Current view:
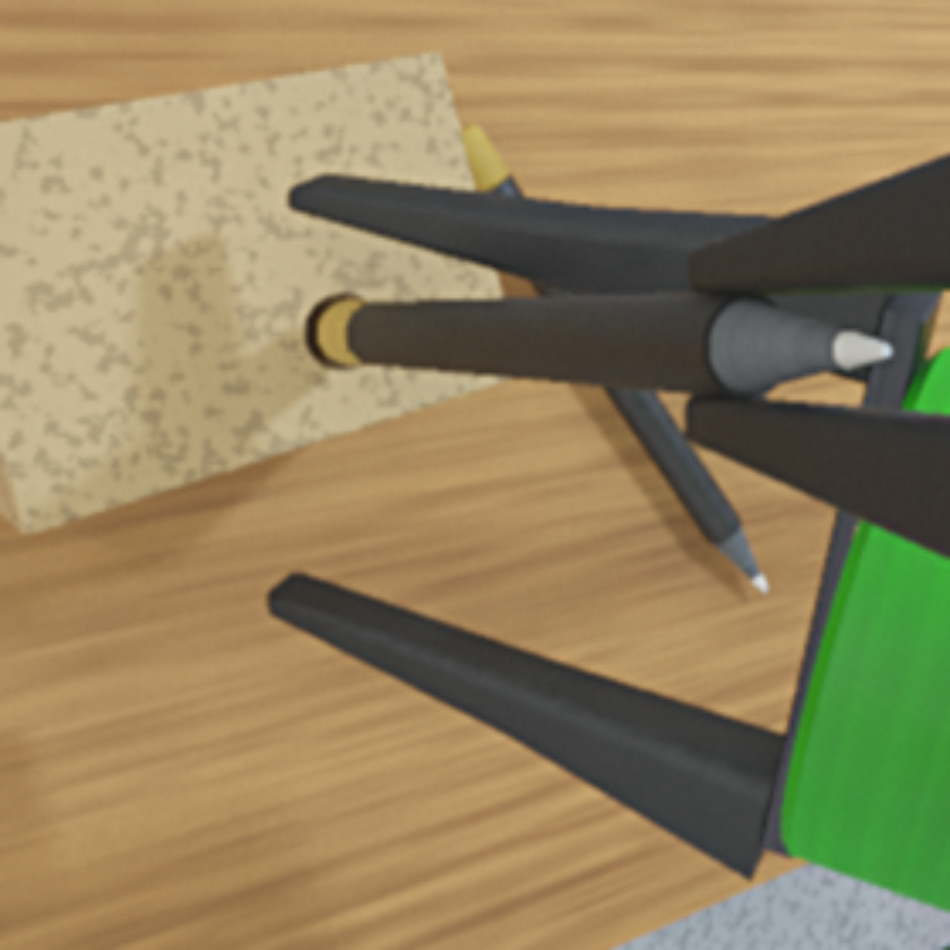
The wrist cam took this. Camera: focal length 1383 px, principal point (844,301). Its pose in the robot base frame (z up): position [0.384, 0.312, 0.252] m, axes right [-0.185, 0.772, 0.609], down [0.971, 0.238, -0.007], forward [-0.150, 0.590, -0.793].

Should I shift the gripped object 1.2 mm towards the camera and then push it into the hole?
No. That move goes the wrong way. Shift the gripped object 1.2 mm away from the camera. Then guide it straight in.
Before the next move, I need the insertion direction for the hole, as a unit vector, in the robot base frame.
[0.00, 0.00, -1.00]
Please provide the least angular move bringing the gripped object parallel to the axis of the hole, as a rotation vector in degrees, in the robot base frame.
[0, 0, 0]
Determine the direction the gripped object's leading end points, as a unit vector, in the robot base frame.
[0.00, 0.00, -1.00]
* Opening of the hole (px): (343,331)
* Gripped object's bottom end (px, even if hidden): (348,332)
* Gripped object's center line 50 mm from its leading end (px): (472,336)
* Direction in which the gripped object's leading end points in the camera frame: [-0.61, 0.01, 0.79]
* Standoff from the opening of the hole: 6.2 mm
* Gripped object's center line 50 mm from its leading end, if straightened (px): (472,336)
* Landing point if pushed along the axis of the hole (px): (336,332)
